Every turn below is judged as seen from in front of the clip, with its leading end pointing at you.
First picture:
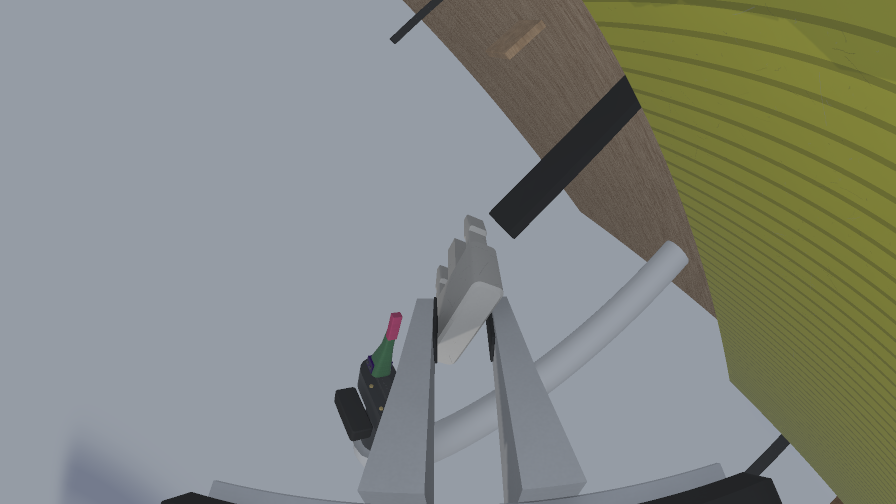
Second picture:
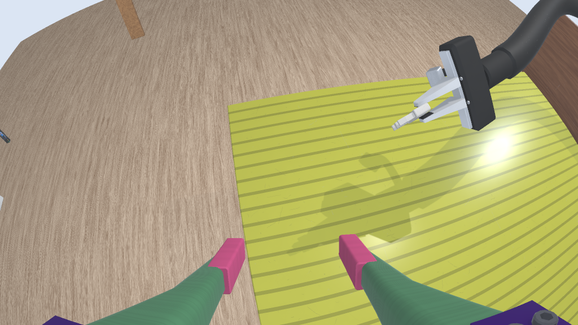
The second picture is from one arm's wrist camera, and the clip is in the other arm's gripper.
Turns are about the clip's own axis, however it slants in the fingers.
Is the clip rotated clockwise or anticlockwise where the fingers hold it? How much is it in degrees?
Anticlockwise, 26°

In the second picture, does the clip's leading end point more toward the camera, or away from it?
Toward
